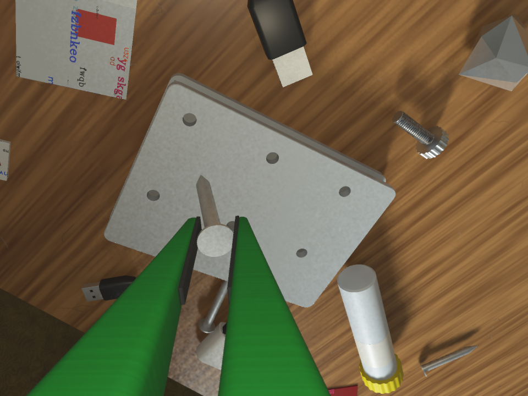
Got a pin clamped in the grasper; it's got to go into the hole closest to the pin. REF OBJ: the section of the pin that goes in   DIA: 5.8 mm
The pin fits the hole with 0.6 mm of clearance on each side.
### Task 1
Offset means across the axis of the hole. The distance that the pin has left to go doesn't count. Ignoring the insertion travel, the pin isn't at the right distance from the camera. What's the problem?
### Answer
It's too far from the camera.
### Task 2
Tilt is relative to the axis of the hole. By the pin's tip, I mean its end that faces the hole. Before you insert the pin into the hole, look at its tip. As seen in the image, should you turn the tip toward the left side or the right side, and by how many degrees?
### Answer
The right side, 7 degrees
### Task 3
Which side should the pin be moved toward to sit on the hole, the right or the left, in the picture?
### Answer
left
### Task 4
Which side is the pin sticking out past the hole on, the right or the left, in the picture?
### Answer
right
